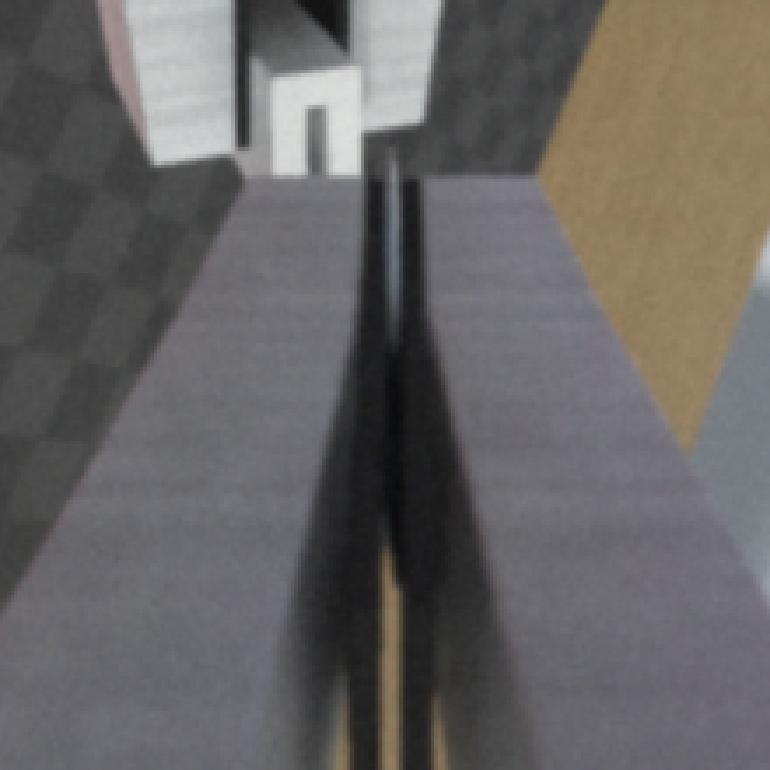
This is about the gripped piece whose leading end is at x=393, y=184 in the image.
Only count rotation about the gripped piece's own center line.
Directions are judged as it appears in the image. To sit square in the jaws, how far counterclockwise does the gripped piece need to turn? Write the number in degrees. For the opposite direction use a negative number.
-6
